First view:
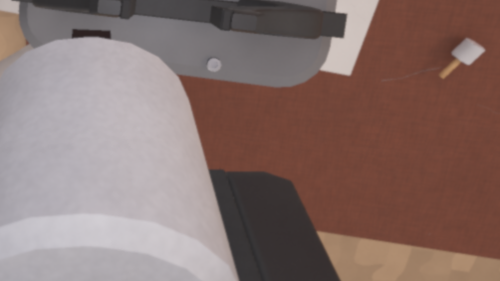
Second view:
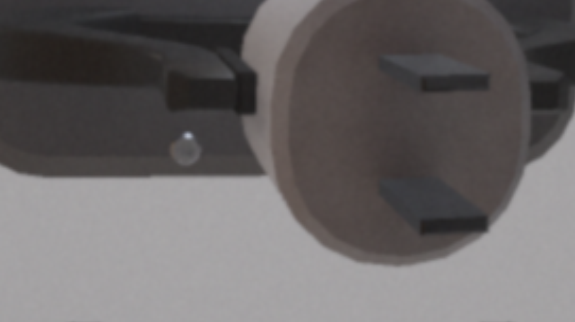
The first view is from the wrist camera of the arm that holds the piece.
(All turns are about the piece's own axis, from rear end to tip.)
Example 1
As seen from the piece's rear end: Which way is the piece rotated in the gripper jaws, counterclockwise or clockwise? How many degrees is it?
Clockwise, 2.2°
